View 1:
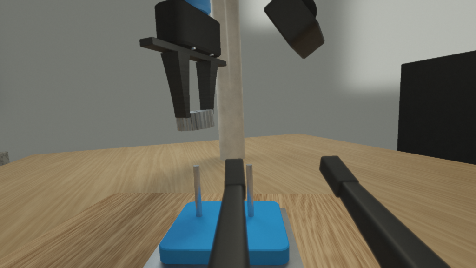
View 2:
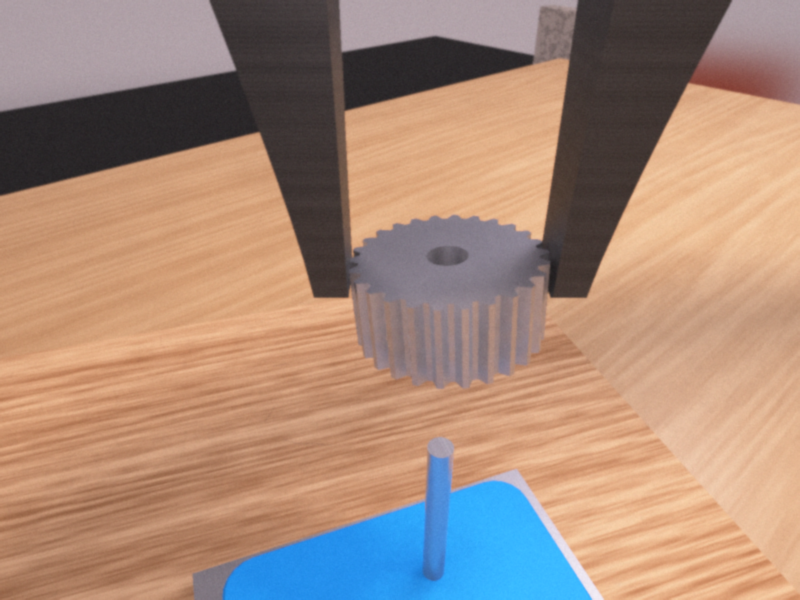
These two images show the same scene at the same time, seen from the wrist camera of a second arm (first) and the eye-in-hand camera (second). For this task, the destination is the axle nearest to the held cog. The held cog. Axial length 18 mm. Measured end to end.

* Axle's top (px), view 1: [196, 165]
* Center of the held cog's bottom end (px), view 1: [196, 127]
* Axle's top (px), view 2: [440, 447]
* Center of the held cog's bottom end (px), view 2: [449, 327]
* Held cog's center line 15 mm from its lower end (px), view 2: [447, 266]
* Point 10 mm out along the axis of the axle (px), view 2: [442, 420]
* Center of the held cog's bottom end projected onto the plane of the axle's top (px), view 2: [441, 456]
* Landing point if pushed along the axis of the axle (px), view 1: [198, 165]

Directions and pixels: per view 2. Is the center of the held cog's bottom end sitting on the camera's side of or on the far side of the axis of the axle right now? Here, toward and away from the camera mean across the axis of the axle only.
Camera's side

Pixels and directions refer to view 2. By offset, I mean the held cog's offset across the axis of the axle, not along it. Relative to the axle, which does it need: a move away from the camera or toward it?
away

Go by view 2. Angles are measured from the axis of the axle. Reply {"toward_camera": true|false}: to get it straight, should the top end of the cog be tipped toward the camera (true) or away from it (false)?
{"toward_camera": true}

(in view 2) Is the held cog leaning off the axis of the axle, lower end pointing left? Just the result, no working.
No

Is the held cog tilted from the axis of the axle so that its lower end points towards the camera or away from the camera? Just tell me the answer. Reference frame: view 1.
Away

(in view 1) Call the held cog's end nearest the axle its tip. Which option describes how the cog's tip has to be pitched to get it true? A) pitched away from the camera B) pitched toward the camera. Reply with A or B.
B
